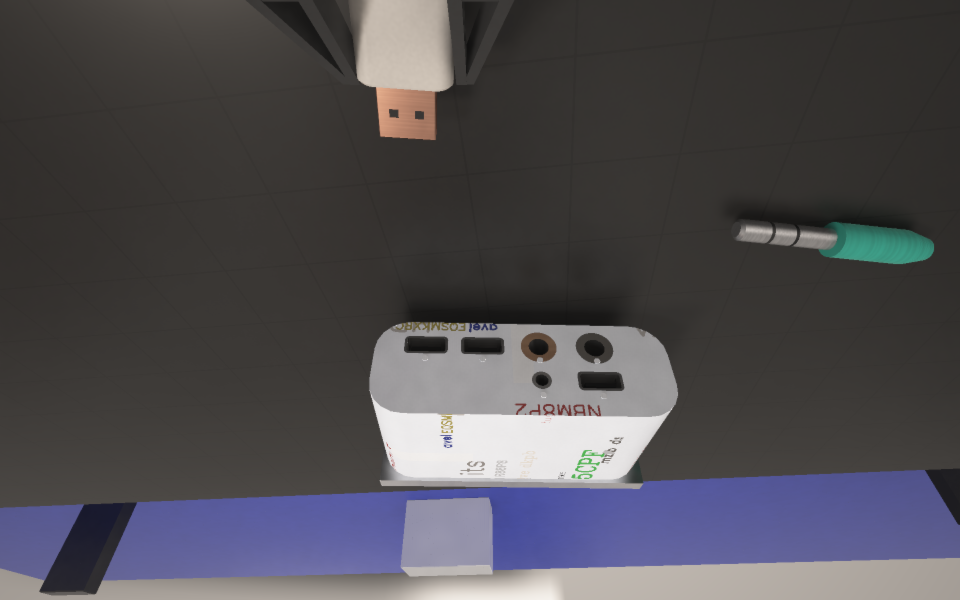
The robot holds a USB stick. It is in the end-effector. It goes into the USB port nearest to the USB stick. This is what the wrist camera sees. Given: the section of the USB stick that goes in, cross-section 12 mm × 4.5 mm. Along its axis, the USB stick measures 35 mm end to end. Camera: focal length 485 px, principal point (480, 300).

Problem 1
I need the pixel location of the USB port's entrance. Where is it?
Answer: (426, 344)
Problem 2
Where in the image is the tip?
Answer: (408, 133)
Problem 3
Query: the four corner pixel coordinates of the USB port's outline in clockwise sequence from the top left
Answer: (407, 338), (445, 338), (445, 351), (406, 350)
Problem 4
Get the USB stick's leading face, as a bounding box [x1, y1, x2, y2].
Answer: [379, 126, 436, 141]
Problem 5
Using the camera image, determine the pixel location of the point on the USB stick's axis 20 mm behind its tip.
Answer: (404, 36)
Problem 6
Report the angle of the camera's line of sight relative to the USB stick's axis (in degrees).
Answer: 60.0°
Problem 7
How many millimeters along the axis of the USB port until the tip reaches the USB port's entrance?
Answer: 75 mm
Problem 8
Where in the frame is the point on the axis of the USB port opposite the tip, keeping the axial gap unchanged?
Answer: (408, 140)
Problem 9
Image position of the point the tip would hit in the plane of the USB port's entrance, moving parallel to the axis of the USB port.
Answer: (426, 337)
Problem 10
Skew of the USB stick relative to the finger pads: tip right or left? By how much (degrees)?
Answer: left, 4.2°
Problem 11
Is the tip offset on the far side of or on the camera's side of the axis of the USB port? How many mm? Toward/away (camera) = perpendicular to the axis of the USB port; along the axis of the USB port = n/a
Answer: far side, 3 mm
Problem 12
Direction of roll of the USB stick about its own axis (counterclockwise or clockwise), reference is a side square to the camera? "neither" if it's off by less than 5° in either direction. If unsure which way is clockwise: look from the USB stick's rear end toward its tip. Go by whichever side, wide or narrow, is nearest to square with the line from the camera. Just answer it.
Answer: clockwise
